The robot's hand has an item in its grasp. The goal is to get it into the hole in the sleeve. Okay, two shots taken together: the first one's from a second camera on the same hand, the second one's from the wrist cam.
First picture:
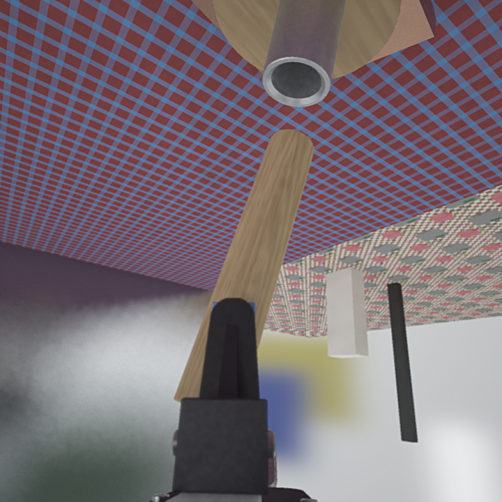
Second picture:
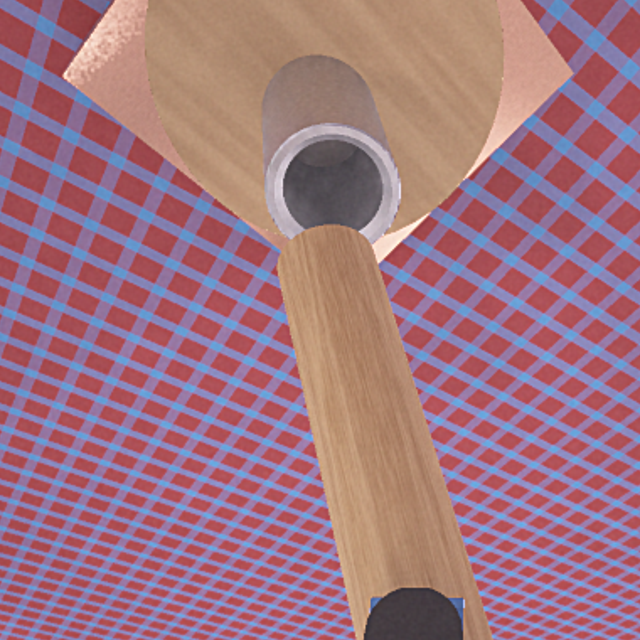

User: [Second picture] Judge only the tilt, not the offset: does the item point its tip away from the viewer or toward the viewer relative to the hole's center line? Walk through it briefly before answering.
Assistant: If it were straight, the item would be seen about 29° from end-on
It's seen about 43° from end-on
Its back end leans 43 - 29 = 14° away from the viewer, so its tip points toward the viewer
Answer: Toward
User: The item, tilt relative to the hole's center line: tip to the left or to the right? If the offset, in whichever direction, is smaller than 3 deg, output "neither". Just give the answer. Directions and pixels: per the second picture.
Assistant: Left
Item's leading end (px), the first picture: (291, 147)
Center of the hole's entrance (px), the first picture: (295, 84)
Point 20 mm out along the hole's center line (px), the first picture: (286, 124)
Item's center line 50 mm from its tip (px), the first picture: (258, 248)
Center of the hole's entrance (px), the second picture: (334, 194)
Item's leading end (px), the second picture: (326, 264)
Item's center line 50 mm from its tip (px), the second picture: (383, 480)
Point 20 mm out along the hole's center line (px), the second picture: (342, 236)
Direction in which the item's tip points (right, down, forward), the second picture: [-0.25, -0.84, 0.48]
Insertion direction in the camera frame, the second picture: [-0.17, -0.70, 0.70]
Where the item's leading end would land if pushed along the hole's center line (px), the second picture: (316, 196)
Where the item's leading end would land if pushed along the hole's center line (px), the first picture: (304, 86)
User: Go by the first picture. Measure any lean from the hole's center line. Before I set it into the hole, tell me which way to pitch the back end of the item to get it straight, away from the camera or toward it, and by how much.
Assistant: Away from the camera by 14°
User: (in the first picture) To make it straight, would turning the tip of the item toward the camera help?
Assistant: Yes
